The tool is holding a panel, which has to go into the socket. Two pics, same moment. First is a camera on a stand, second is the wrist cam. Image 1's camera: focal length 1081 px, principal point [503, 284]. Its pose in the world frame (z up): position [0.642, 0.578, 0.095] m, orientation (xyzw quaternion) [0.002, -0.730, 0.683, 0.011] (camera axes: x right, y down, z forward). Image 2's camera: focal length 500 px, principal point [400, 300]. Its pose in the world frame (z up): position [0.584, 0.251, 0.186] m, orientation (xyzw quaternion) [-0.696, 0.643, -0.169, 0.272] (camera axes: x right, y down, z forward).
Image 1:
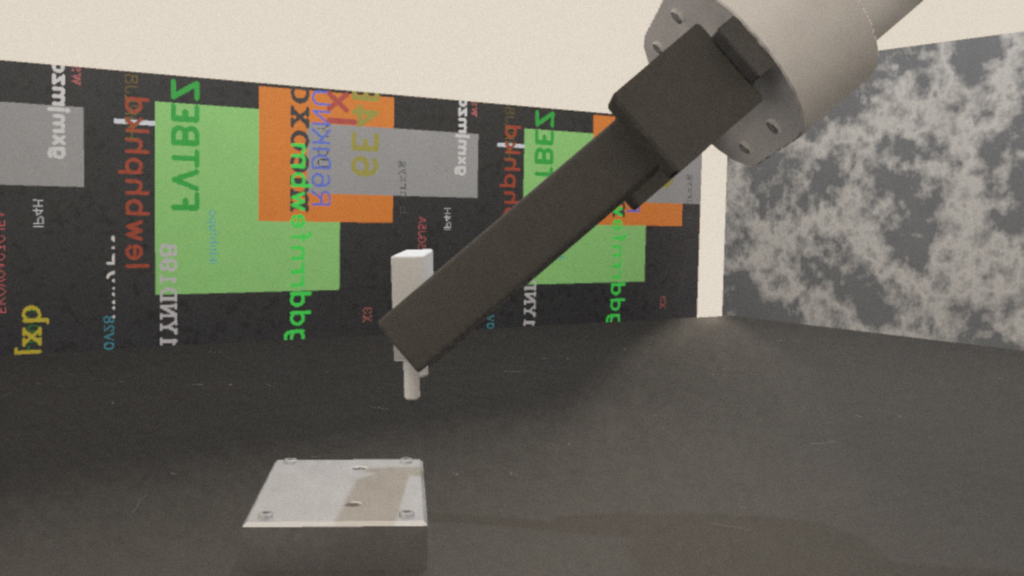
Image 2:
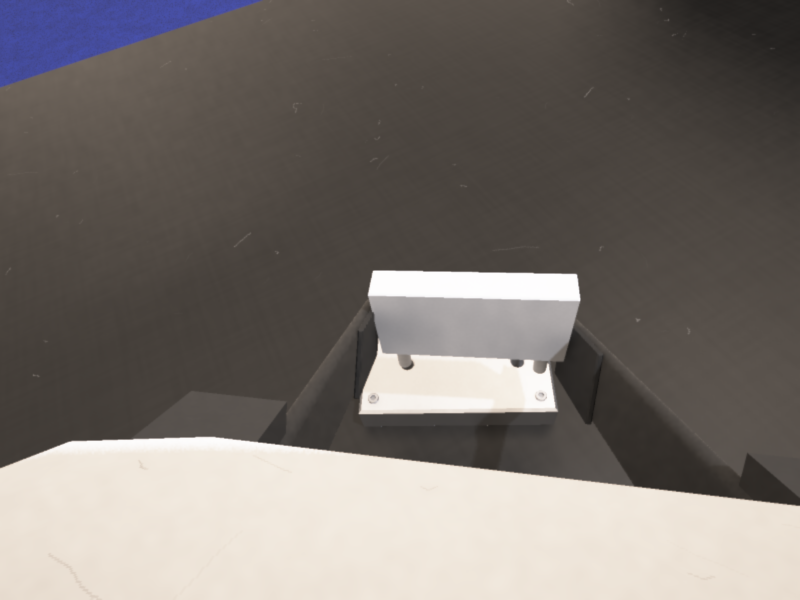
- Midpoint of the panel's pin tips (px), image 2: [470, 365]
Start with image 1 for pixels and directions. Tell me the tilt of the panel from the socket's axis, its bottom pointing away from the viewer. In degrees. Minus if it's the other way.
0
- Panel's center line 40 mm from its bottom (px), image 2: [471, 285]
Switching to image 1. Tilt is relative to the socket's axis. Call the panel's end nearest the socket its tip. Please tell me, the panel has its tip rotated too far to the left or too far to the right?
Too far to the right.
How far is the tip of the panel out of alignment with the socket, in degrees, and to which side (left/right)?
2 degrees, right
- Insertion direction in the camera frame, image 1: [-0.02, 1.00, 0.07]
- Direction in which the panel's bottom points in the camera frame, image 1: [0.02, 1.00, 0.06]
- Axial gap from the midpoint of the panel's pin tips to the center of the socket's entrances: 29.2 mm
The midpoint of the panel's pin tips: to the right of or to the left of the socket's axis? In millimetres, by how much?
Right, 17.9 mm
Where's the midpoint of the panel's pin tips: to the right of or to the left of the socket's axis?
Right
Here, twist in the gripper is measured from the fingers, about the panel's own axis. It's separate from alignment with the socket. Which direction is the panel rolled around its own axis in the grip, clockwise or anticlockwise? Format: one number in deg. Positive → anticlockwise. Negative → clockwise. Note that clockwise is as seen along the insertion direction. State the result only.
0
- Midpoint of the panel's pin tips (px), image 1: [417, 386]
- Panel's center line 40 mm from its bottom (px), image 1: [413, 254]
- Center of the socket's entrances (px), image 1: [356, 484]
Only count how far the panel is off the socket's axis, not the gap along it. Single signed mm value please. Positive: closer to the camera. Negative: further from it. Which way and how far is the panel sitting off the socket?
-2.5
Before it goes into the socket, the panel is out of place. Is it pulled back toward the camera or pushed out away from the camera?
Pushed out
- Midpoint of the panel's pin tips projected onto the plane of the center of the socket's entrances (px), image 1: [415, 482]
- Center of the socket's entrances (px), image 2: [461, 362]
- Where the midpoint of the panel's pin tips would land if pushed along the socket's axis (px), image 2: [470, 404]
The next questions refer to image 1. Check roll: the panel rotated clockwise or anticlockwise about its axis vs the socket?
Clockwise
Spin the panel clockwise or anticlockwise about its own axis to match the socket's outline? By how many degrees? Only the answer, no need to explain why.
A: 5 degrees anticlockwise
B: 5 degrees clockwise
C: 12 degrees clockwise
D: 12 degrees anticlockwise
A
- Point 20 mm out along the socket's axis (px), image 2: [460, 334]
